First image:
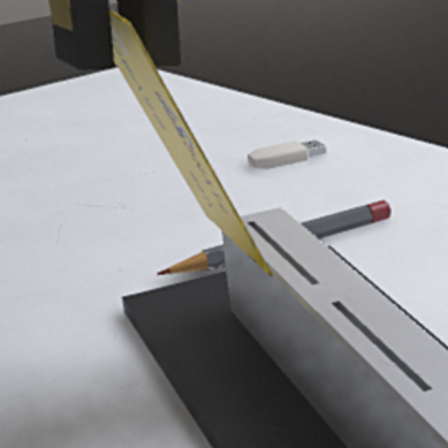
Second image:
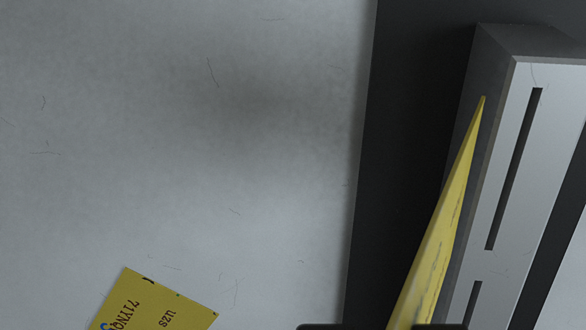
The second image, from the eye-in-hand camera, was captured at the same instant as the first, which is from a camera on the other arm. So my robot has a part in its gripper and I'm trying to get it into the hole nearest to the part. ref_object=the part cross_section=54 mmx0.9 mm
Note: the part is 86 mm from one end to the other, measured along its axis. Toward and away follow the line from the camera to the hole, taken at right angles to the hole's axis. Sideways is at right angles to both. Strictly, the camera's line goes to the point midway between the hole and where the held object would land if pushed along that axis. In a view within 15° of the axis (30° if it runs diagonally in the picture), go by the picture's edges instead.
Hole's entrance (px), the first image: (281, 250)
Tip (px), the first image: (237, 244)
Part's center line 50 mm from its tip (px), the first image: (162, 115)
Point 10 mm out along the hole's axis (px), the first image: (278, 223)
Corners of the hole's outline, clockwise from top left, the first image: (246, 222), (253, 220), (320, 283), (312, 285)
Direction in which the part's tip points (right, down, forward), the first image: [0.29, 0.72, 0.62]
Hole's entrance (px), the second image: (510, 177)
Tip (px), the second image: (464, 184)
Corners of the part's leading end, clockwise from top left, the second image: (480, 100), (484, 100), (451, 254), (448, 253)
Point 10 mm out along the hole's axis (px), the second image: (521, 196)
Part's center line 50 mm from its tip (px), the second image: (423, 304)
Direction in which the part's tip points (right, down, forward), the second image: [0.45, -0.45, 0.77]
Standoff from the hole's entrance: 6.1 mm
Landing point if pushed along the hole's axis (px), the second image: (460, 173)
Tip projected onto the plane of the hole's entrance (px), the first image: (239, 261)
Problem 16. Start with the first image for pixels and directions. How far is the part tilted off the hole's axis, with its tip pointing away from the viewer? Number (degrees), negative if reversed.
8
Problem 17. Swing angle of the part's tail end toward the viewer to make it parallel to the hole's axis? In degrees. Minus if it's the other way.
-8
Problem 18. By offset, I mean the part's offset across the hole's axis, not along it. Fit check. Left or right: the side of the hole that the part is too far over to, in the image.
Left
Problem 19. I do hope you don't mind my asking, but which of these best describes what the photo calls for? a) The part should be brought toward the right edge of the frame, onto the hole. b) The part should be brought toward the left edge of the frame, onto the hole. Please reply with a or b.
a
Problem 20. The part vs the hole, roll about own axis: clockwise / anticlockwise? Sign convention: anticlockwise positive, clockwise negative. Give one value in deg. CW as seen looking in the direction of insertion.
2
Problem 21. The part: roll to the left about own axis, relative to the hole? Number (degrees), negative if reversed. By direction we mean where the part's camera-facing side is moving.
-2
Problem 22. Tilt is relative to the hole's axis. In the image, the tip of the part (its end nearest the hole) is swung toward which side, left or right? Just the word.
right
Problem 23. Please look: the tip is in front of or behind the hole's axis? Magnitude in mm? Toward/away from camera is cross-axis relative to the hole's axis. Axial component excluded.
In front, 4.8 mm
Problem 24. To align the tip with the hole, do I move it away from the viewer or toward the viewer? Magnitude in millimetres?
Away, 4.8 mm
